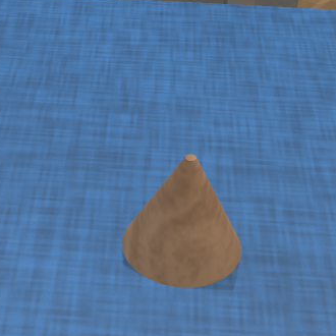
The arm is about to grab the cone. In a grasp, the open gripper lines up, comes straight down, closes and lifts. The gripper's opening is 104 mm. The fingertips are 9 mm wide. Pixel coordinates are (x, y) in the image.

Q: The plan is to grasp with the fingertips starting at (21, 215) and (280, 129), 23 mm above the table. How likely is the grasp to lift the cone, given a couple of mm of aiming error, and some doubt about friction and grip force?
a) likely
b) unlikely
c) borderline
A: b
